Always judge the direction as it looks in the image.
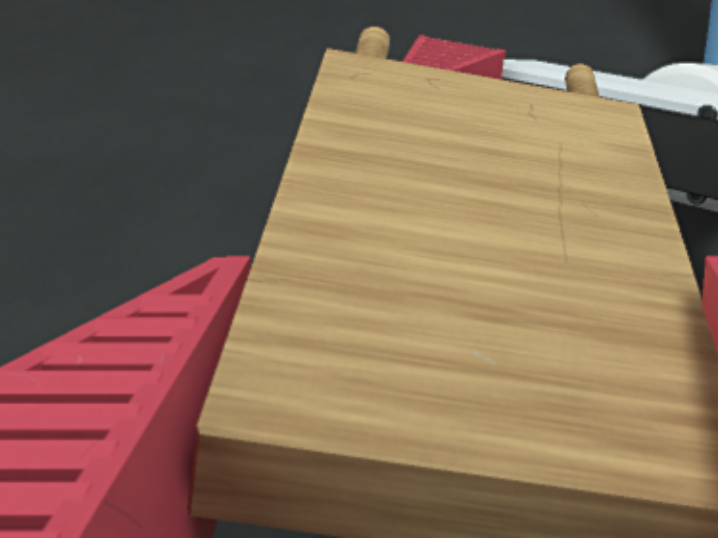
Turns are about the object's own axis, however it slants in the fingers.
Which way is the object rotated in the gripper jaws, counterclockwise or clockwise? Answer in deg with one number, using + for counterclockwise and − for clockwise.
-11
